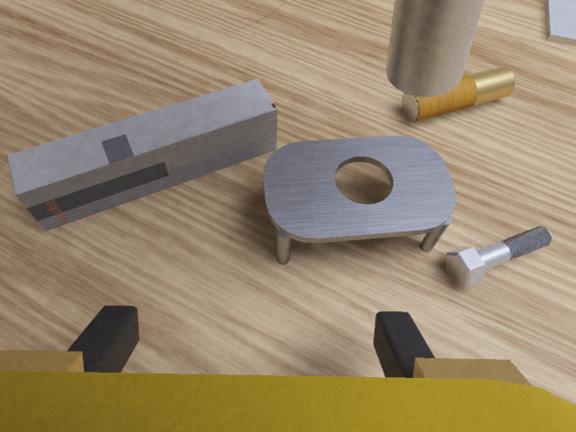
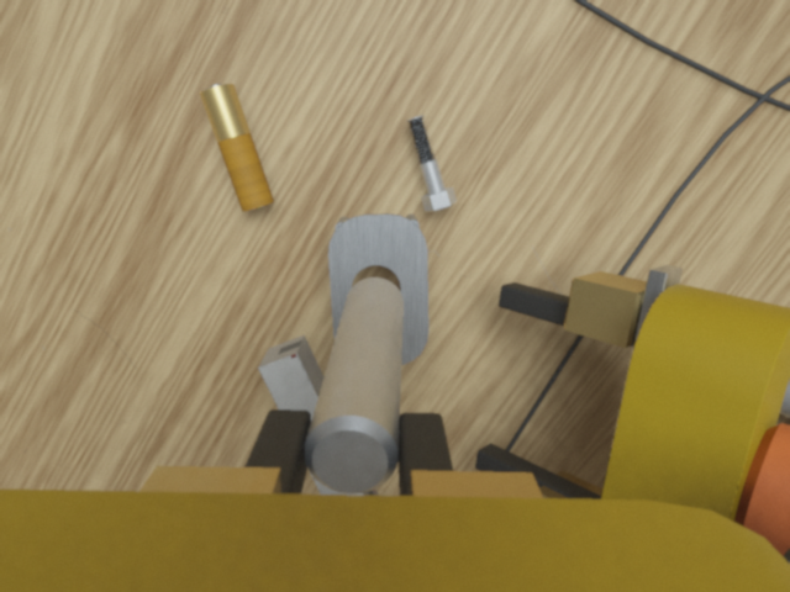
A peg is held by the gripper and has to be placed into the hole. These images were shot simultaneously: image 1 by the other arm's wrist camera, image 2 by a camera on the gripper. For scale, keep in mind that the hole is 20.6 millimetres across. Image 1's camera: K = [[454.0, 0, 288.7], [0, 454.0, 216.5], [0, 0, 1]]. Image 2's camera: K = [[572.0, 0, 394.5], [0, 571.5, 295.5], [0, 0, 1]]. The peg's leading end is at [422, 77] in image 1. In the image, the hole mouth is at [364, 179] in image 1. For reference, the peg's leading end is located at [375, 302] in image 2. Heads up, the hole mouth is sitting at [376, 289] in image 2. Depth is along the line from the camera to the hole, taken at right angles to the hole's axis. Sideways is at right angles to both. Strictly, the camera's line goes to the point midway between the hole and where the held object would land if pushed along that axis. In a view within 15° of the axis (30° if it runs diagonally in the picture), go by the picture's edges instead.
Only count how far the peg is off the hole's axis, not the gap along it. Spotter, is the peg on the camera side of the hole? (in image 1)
No
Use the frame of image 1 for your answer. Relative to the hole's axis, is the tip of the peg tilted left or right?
Right
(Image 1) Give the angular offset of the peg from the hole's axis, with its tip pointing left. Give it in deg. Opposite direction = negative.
-7.0
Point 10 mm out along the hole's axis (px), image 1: [369, 161]
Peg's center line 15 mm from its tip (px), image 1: [432, 26]
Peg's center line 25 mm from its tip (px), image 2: [370, 334]
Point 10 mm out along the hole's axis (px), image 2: [375, 295]
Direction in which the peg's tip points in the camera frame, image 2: [0.03, -0.37, 0.93]
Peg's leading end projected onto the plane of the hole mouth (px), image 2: [376, 272]
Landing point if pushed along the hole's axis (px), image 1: [384, 179]
